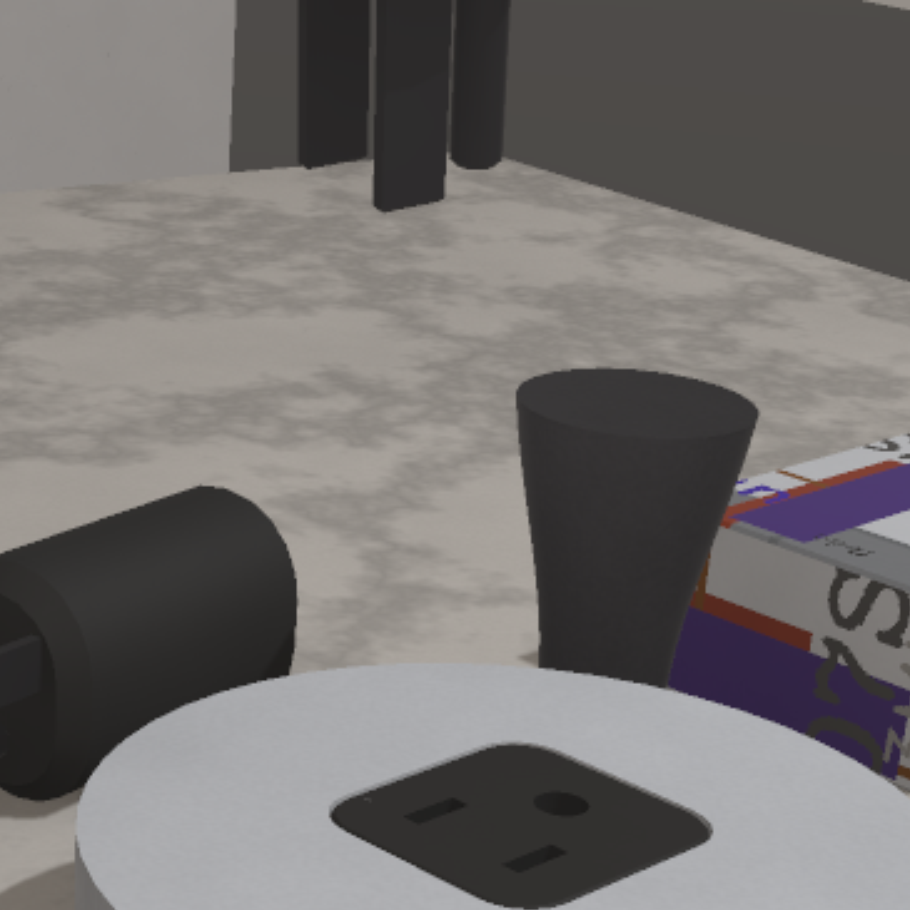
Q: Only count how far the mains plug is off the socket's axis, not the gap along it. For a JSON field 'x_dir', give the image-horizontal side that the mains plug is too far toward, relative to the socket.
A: left
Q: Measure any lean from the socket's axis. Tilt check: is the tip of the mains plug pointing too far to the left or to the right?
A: right
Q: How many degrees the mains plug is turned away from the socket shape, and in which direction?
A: 13° clockwise
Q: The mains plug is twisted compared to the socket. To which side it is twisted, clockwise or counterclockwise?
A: Clockwise
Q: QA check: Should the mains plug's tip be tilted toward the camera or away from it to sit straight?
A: The tip should be tilted 8° toward the camera.
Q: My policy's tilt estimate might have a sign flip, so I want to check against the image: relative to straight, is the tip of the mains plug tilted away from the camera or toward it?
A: The tip is tilted away from the camera.
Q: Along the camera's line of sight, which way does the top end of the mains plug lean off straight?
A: Toward the camera
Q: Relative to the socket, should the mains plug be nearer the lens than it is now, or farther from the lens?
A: Nearer
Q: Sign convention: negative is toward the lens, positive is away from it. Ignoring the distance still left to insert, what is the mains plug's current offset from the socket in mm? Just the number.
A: 7.7
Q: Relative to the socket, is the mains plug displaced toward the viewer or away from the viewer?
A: Away from the viewer
